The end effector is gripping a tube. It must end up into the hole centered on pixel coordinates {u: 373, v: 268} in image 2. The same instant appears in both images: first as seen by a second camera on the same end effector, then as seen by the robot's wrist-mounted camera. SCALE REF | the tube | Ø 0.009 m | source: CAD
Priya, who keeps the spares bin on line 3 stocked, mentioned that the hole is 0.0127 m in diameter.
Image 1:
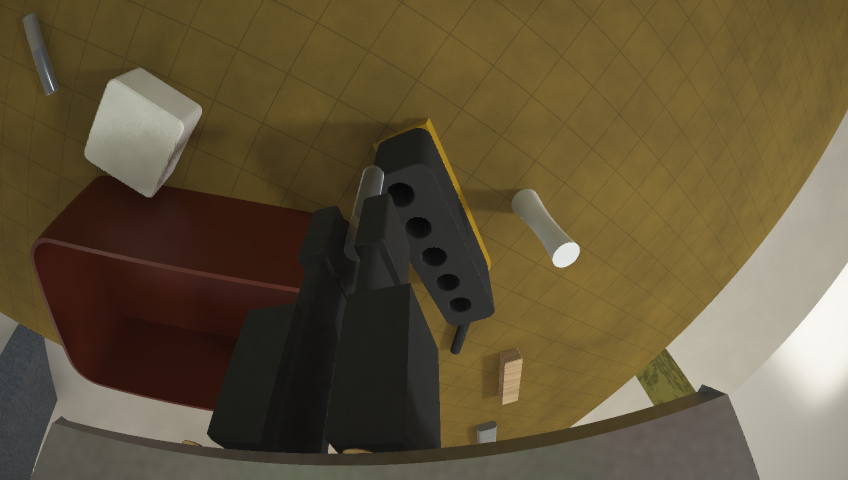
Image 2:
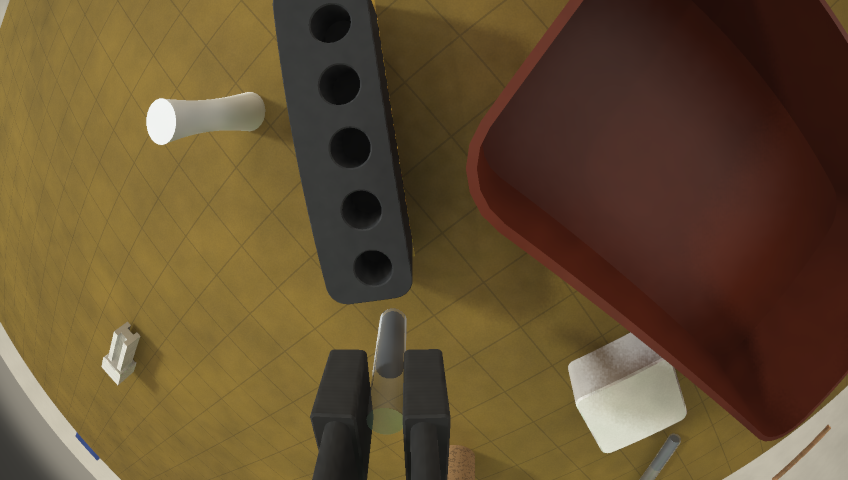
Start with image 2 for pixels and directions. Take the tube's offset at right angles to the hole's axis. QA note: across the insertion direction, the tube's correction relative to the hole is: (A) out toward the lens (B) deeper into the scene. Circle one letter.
A
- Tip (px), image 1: (373, 174)
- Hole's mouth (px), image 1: (400, 195)
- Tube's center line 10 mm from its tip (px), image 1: (370, 186)
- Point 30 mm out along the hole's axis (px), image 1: (396, 237)
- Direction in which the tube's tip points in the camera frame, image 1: [0.00, -0.64, 0.77]
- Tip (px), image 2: (393, 318)
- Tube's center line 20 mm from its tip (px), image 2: (390, 352)
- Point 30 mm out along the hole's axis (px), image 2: (362, 311)
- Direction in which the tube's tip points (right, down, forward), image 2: [-0.03, -0.31, 0.95]
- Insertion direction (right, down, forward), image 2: [-0.03, -0.31, 0.95]
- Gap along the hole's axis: 5.2 mm
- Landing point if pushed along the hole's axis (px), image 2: (393, 311)
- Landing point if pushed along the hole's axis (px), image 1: (374, 167)

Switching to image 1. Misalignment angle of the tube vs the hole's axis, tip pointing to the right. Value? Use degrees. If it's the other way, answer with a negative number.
0

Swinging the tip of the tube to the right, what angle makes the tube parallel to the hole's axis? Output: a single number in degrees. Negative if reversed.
0
